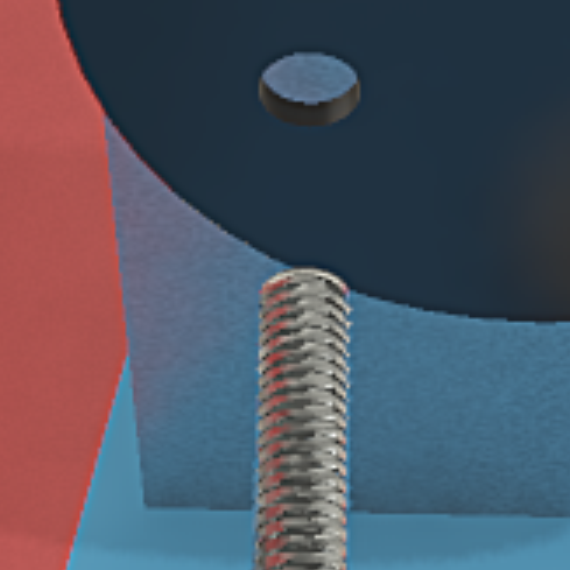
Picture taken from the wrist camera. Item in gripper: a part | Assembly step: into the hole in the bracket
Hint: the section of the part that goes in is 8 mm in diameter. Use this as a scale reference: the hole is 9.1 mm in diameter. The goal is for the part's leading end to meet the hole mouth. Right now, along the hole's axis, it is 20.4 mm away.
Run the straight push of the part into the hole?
No. Move the part 2.5 mm toward the camera. Then guide it straight in.
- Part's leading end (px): (305, 293)
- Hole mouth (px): (309, 90)
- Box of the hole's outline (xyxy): [259, 53, 360, 126]
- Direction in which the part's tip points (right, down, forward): [0.02, -0.90, 0.44]
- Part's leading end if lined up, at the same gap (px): (306, 275)
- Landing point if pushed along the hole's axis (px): (308, 111)
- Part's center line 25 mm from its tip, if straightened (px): (300, 546)
